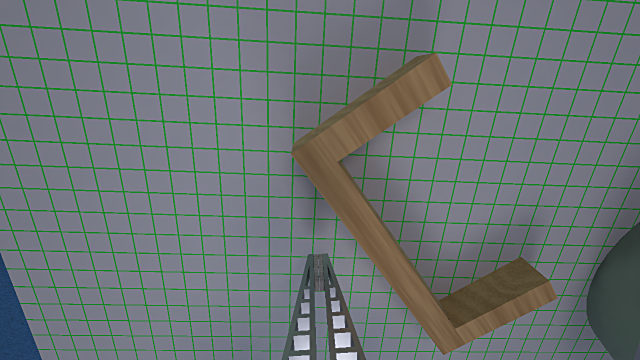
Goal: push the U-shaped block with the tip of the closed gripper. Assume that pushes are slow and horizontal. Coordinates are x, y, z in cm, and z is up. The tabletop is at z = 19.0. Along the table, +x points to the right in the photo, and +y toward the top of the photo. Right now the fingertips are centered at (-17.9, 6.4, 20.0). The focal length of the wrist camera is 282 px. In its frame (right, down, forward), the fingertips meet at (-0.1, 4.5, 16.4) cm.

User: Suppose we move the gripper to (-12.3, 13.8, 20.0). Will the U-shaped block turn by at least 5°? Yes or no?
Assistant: Yes

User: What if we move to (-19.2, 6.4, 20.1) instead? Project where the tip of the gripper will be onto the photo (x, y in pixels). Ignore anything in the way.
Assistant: (295, 260)

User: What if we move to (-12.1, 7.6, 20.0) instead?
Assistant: (418, 238)
